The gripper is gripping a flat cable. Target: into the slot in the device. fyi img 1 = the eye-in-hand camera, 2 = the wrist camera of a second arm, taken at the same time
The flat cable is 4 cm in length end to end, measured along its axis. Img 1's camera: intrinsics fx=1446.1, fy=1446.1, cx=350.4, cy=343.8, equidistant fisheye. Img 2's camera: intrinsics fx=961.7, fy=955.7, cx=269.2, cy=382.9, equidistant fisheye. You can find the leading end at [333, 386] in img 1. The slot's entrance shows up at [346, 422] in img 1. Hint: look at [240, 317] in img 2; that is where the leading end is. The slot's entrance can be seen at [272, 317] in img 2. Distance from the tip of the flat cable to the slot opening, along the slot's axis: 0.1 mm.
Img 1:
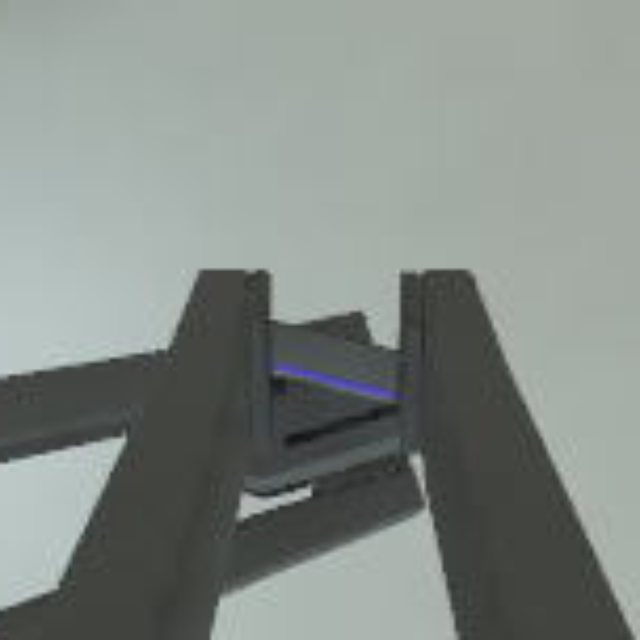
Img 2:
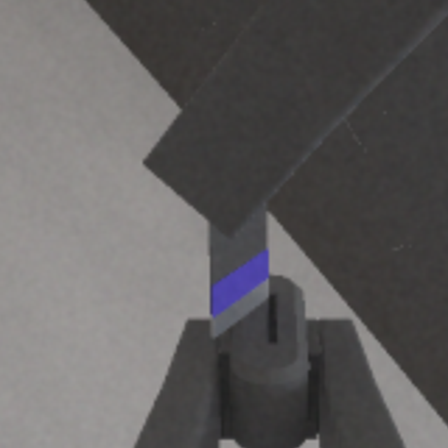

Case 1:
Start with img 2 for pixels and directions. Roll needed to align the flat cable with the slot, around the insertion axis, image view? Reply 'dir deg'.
ccw 32

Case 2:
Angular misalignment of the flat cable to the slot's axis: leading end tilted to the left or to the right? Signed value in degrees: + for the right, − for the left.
0

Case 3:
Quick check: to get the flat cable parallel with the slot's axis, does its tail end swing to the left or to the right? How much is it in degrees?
0 deg

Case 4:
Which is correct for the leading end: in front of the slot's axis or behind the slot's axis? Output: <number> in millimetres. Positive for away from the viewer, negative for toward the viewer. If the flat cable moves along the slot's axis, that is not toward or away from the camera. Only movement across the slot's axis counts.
-0.2

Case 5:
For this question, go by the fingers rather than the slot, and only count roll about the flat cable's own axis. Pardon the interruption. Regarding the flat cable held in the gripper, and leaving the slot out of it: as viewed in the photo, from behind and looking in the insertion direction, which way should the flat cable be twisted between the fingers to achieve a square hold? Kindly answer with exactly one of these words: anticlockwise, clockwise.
anticlockwise

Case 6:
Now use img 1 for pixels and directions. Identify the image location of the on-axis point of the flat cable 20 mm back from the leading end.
[333, 363]

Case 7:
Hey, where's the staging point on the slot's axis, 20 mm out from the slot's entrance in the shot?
[348, 402]

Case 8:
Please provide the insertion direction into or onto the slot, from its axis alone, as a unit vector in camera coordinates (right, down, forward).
[-0.01, 0.18, 0.98]

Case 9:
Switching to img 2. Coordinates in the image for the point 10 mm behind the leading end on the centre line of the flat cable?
[240, 266]

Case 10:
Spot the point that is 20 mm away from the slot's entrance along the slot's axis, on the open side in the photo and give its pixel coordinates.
[272, 212]

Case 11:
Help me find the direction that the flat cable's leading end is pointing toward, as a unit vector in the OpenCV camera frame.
[0.00, 0.84, 0.54]

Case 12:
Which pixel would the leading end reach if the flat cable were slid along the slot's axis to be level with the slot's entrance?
[240, 318]

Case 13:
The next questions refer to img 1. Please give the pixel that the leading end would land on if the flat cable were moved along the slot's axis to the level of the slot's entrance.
[333, 386]
